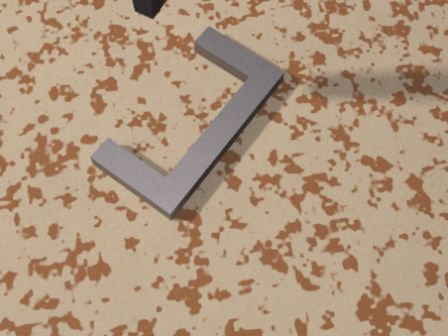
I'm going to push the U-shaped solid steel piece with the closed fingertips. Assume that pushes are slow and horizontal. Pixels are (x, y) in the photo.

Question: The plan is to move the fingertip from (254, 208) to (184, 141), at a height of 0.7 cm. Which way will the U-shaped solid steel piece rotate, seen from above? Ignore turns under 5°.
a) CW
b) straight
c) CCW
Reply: a
